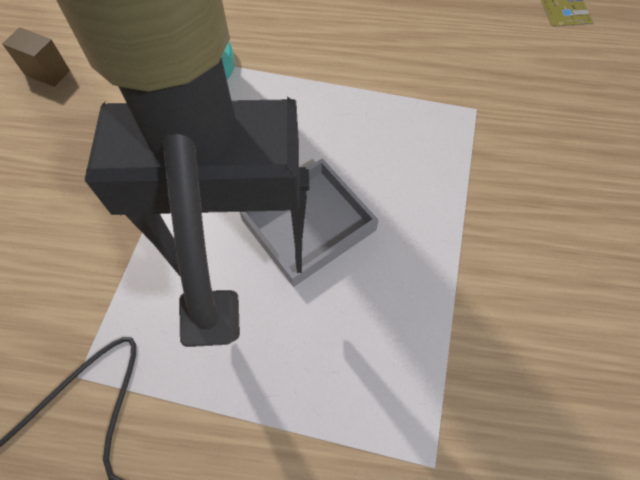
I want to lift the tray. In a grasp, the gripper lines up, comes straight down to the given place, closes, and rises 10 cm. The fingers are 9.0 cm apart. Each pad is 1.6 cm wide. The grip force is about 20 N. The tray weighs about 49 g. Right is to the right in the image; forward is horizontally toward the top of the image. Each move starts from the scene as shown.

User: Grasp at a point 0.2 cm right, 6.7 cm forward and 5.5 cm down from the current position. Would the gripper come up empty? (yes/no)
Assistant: no

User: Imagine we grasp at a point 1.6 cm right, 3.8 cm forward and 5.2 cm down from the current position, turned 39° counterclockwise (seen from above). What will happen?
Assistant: It's held firmly, and lifts cleanly.

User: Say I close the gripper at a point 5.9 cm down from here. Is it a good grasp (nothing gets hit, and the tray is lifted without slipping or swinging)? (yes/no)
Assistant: no

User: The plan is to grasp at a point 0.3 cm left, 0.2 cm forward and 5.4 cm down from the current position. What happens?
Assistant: A finger hits the tray on the way in.

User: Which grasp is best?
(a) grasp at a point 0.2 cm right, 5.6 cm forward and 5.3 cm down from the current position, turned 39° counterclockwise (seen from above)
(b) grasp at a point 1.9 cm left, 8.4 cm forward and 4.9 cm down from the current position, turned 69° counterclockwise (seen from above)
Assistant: (a)

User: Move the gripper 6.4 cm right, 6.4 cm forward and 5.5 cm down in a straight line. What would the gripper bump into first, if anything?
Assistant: The tray
